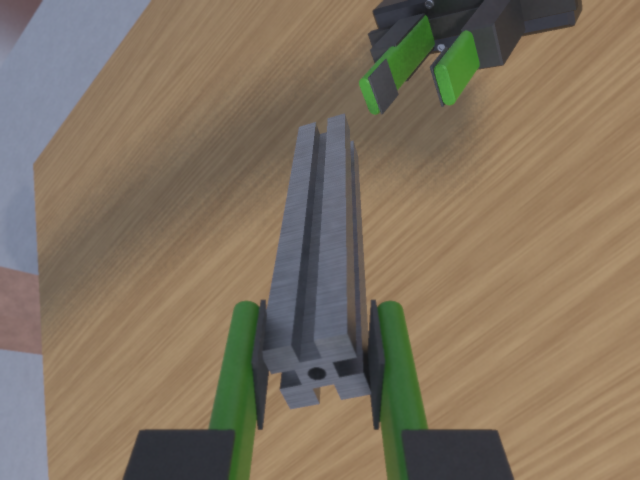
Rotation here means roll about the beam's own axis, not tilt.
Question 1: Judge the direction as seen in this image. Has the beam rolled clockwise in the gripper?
no
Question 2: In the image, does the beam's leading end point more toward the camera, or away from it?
away
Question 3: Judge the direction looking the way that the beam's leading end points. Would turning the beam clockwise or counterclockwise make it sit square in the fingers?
clockwise
